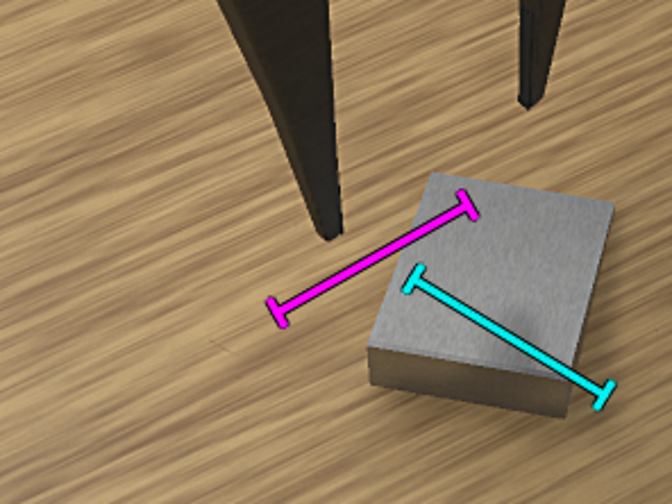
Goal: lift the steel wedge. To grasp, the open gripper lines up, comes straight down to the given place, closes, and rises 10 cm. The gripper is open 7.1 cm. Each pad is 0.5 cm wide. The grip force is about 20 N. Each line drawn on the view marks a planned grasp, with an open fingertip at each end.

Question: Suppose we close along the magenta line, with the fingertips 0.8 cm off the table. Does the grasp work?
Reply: No
